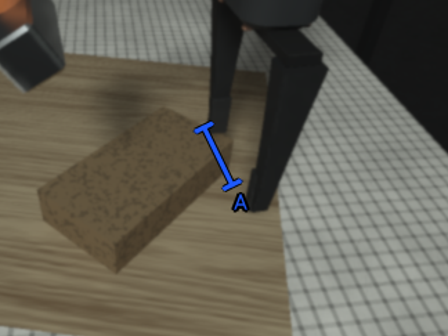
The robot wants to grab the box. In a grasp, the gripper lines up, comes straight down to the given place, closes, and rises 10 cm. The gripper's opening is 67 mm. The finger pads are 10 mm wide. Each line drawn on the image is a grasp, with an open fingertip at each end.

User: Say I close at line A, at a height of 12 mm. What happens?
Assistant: It slips out as the fingers close.
